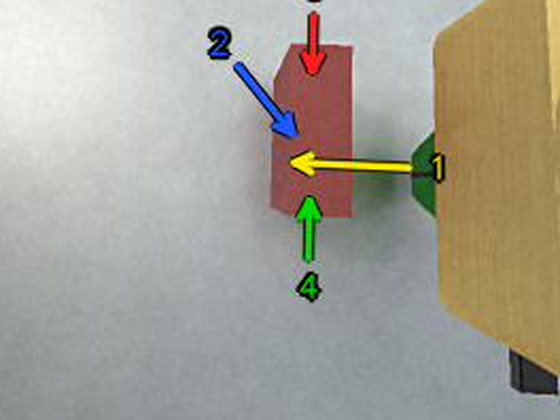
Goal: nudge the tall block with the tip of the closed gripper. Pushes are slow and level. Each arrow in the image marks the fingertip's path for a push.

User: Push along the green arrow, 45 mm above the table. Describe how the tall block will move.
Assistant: It slides along with almost no turn.
